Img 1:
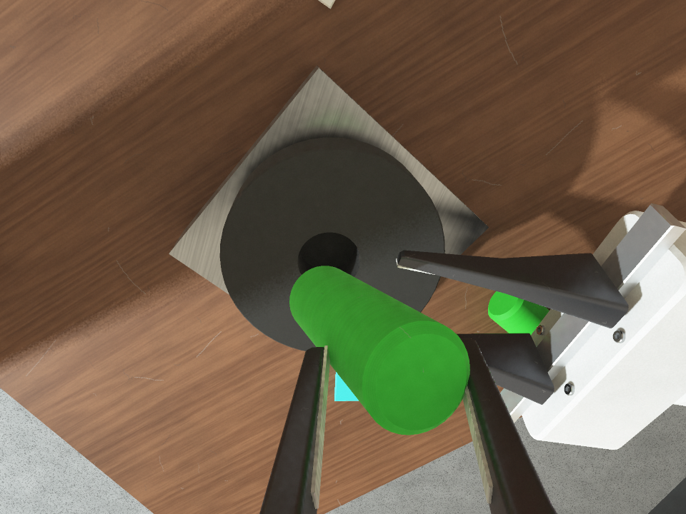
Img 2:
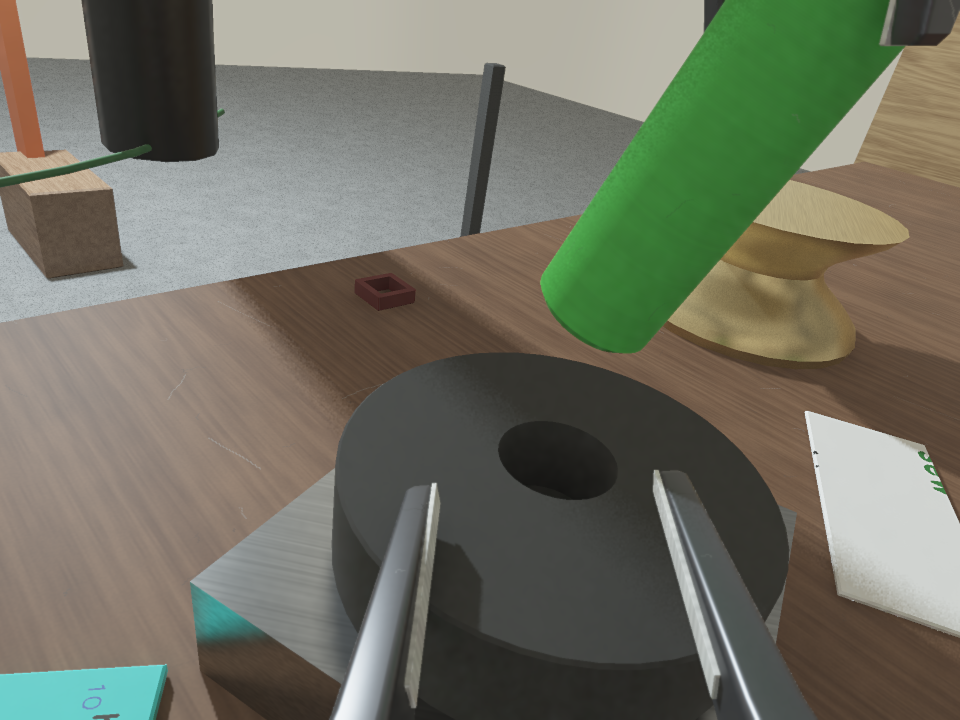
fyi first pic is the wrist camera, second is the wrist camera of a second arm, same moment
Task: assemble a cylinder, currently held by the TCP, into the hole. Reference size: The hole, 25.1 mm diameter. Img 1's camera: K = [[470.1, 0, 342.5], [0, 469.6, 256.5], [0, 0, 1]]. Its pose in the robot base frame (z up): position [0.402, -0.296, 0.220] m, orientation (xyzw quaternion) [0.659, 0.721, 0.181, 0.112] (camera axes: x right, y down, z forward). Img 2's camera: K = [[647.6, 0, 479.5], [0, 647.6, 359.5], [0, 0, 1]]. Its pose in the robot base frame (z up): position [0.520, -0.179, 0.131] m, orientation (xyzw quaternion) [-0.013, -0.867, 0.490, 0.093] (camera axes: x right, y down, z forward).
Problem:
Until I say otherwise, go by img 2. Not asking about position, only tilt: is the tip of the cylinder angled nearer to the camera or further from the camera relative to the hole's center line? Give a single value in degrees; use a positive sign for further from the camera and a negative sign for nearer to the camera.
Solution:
5
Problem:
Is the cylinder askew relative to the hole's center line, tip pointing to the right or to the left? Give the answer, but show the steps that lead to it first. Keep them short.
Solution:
Tip at (588, 315)
50 mm back along its center line: (780, 64)
If it were straight, that would be at (666, 17)
The difference has a component of 121.0 px to the right
At about 7.07 px/mm, that's 121.0 / 7.07 = 17.1 mm
Its back end leans asin(17.1 / 50) = 20° that way, so its tip points to the left
Answer: left
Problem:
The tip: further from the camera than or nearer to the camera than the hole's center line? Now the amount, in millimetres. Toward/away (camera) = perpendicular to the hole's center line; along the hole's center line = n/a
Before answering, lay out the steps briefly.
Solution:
Img 2: tip at (588, 315), hole at (558, 457)
Img 1: tip at (322, 298), hole at (329, 261)
Let g be the gap along the axis, d the offset away from img 2's camera, and s the offset to the right in img 2
s ≈ -1.3 mm
In img 2 it looks 27.0 mm out along the axis: 0.8 g + 0.6 d = 27.0
In img 1 it looks -3.9 mm across the axis (right is positive): -0.84 d + 0.55 s = -3.9
Solving: g = 30.9 mm, d = 3.8 mm
Answer: 3.8 mm further
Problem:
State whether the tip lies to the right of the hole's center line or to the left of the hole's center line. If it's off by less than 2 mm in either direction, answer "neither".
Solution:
neither
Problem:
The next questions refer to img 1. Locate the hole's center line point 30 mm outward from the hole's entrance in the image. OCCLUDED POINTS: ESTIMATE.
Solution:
(333, 298)
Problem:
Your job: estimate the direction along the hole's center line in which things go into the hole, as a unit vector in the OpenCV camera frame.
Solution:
[-0.08, -0.41, 0.91]
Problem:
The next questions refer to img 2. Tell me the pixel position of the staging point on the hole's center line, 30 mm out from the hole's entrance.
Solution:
(592, 330)
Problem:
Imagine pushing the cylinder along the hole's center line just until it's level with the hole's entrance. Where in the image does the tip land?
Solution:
(554, 445)
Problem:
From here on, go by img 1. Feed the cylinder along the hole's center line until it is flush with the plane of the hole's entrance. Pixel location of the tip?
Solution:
(319, 260)
